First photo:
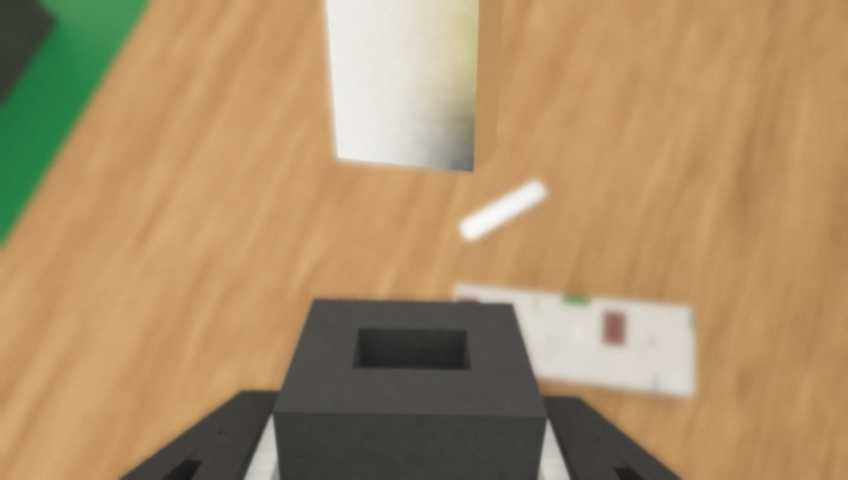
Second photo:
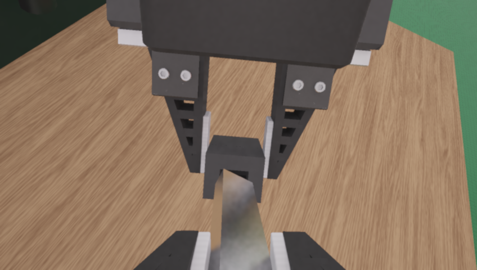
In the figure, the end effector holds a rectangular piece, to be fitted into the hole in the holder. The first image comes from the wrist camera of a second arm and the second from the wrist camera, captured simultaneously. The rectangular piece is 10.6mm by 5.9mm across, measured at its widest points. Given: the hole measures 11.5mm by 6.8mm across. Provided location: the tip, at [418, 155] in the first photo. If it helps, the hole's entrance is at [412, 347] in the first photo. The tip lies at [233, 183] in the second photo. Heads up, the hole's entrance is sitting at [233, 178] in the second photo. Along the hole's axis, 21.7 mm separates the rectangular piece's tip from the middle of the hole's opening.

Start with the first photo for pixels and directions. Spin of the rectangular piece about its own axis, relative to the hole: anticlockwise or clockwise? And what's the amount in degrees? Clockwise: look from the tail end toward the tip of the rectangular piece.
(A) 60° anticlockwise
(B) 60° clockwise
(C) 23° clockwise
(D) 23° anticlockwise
C

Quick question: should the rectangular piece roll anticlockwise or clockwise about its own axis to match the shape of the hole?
Anticlockwise

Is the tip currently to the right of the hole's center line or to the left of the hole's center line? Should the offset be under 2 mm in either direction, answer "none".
none

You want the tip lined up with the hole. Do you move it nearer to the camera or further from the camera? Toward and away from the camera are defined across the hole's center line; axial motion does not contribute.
Further

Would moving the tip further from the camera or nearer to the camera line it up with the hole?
Further
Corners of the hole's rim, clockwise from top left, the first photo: [359, 327], [466, 330], [471, 370], [351, 368]
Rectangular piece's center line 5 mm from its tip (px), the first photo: [417, 87]
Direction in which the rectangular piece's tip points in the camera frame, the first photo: [0.01, 0.92, 0.40]
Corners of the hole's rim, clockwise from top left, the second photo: [219, 169], [248, 171], [247, 187], [218, 185]
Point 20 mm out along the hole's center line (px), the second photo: [232, 197]
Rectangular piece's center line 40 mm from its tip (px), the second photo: [238, 254]
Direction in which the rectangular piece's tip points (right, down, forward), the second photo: [-0.04, -0.19, 0.98]
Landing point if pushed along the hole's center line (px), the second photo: [234, 165]
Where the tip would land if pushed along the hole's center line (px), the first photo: [412, 384]

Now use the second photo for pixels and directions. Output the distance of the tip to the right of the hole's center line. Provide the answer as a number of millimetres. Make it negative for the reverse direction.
0
